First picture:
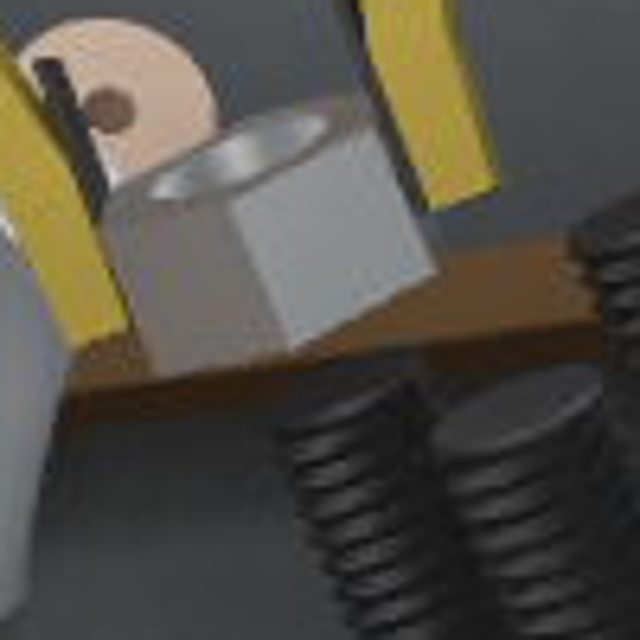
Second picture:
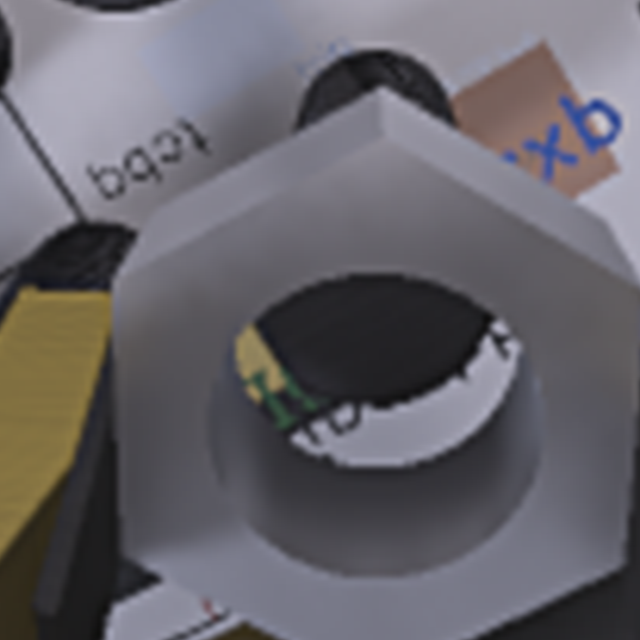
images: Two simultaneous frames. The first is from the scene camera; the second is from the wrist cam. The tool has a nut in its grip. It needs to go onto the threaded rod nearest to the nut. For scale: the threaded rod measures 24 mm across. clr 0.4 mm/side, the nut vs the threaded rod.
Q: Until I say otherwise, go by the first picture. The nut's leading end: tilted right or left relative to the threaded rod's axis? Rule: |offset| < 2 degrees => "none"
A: none
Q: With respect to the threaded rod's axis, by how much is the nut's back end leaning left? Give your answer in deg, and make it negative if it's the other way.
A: 0
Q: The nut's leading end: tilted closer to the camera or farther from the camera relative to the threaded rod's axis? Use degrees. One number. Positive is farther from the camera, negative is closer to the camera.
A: 0
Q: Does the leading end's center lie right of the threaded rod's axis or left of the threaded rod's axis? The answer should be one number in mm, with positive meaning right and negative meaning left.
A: -0.3
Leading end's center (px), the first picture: [301, 302]
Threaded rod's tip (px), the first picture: [338, 382]
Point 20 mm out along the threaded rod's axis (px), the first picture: [277, 241]
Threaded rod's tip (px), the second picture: [373, 298]
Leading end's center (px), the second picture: [376, 338]
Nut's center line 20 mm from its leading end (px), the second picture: [376, 431]
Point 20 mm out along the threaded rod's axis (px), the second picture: [372, 375]
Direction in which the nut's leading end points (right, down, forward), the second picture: [0.03, -0.17, 0.98]
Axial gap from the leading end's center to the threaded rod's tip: 11.6 mm
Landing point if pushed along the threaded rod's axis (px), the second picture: [377, 296]
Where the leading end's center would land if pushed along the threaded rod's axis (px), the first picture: [336, 384]
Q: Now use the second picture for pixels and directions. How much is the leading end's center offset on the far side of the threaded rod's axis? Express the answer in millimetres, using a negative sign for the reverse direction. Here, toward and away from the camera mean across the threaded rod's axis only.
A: -0.2
